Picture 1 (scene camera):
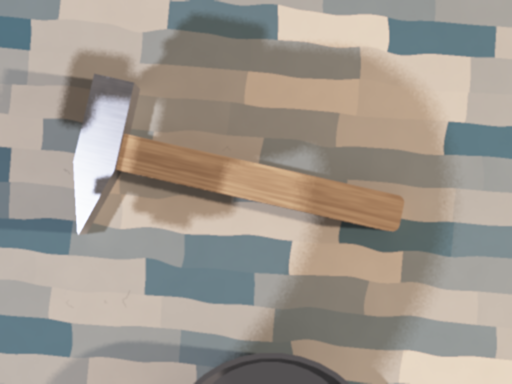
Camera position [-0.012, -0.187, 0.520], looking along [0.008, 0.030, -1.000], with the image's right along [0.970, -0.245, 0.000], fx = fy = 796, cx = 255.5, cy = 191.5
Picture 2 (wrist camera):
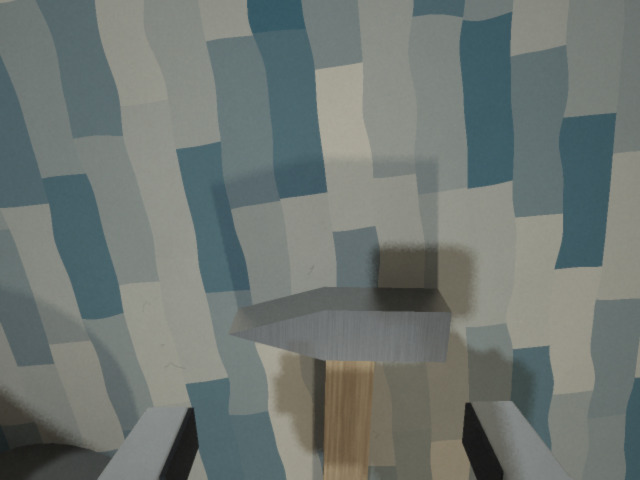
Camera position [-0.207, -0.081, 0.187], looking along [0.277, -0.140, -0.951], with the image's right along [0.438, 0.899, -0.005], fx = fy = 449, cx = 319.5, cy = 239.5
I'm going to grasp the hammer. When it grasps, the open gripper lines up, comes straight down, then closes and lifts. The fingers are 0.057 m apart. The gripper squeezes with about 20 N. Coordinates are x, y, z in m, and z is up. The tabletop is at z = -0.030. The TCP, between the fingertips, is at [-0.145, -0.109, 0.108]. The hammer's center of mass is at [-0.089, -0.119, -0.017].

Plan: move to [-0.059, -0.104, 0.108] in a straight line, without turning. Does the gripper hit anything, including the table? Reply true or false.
false
